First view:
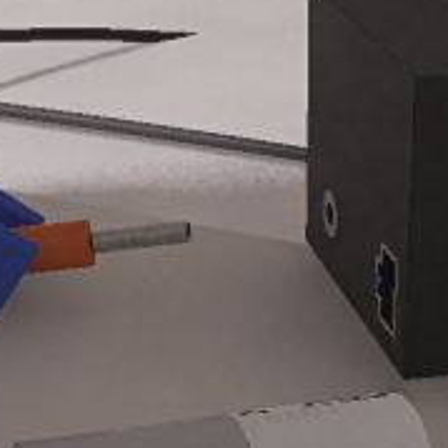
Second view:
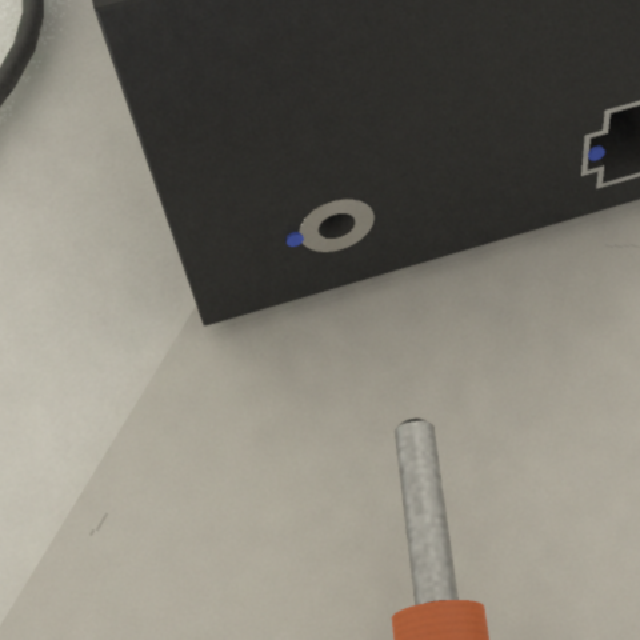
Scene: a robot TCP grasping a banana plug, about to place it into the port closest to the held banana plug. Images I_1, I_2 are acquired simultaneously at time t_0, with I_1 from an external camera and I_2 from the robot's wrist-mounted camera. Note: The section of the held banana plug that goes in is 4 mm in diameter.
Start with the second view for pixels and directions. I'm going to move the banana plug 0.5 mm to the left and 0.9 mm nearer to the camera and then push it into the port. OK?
No. Swing the banana plug's back end 12 degrees to the right and 5 degrees nearer to the camera, pivoting on its tip. Then make that move, and slide it straight in.

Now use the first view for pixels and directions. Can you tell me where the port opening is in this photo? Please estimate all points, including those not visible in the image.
(330, 214)

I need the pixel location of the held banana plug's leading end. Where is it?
(190, 231)

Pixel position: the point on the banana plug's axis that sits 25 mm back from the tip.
(52, 247)

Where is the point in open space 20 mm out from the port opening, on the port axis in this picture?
(222, 222)

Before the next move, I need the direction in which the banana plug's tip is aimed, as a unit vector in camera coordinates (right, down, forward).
[0.99, -0.12, -0.01]

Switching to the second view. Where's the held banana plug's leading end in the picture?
(413, 423)

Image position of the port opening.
(336, 225)

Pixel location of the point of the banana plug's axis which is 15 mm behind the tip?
(433, 578)

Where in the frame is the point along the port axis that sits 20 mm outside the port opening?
(388, 371)

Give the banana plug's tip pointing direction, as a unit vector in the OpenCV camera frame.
[-0.10, -0.81, 0.57]

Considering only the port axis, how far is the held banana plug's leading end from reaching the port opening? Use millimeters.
26.0 mm

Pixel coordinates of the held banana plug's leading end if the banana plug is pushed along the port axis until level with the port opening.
(342, 228)

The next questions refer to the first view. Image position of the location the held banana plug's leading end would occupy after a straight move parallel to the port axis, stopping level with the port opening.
(330, 219)

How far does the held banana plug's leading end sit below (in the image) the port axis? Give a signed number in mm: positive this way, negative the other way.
+1.0

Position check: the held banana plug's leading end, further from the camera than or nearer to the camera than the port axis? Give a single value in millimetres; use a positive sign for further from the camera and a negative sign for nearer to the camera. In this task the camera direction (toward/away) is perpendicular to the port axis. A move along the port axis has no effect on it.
-0.3

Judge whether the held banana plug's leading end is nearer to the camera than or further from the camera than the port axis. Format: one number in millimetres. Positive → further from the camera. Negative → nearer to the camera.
-0.3
